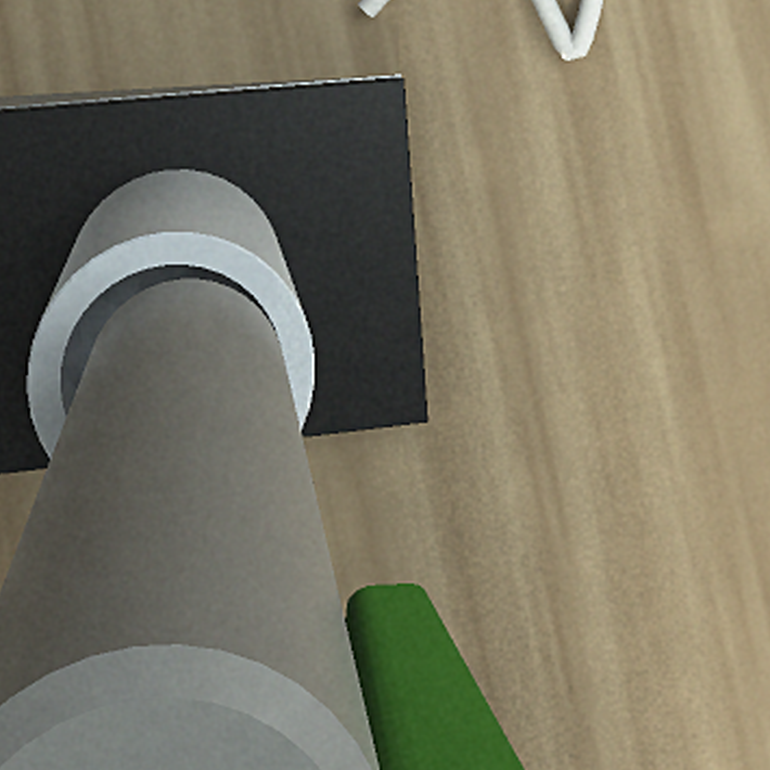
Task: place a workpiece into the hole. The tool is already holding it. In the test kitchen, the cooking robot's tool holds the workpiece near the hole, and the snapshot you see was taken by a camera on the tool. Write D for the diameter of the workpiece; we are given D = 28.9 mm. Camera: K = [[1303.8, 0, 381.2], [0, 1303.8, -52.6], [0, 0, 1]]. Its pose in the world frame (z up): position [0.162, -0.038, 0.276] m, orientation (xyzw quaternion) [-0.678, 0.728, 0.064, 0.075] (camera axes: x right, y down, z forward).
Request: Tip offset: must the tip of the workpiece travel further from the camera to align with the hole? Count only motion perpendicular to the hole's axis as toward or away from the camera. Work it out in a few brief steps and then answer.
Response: Tip at [186, 375], hole at [173, 375]
Gap along the axis ≈ 3.2 mm
Pushed straight in, it lands at [186, 369]
Its miss has a component of 6.0 px nearer to the camera
Scale that way ≈ 6.71 px/mm
Offset = 6.0 / 6.71 = 0.9 mm
Answer: yes

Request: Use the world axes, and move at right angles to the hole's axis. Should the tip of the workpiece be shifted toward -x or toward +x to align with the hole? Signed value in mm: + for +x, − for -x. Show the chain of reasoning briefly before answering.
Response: Move to the right ≈ -2.0 mm, along [-0.08, -0.94, -0.34]
Move further from the camera ≈ 0.9 mm, along [-1.00, 0.08, 0.03]
x: -2.0 × -0.08 + 0.9 × -1.0 = -0.7 mm
Answer: -0.7

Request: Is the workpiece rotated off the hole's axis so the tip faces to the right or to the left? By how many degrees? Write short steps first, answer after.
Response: Tip at [186, 375]
50 mm back along its center line: [178, 490]
If it were straight, that would be at [186, 507]
The difference has a component of 8.3 px to the left
At about 9.17 px/mm, that's 8.3 / 9.17 = 0.9 mm
Its rear end leans asin(0.9 / 50) = 1° that way, so its tip points to the right
Answer: 1 degree right

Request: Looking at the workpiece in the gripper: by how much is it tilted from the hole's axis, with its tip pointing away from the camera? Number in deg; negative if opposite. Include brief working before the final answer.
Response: If it were straight, the workpiece would be seen about 16° from end-on
It's seen about 14° from end-on
Its rear end leans 16 - 14 = 2° nearer to the camera, so its tip points further from the camera
Answer: 2

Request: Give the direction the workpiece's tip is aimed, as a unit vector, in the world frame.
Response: [-0.04, 0.32, -0.95]

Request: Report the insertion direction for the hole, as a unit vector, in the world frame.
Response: [0.00, 0.34, -0.94]

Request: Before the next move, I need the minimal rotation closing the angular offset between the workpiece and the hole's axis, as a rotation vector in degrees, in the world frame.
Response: [1, -2, -1]

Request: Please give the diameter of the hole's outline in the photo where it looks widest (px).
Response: 228

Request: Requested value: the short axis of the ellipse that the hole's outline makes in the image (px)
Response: 216

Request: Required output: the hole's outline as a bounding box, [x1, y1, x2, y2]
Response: [60, 264, 283, 487]

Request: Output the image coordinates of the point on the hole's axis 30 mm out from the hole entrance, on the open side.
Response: [170, 444]

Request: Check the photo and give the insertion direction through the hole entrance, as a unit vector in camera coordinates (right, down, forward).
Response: [-0.15, 0.03, 0.99]

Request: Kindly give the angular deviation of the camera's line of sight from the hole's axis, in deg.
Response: 16
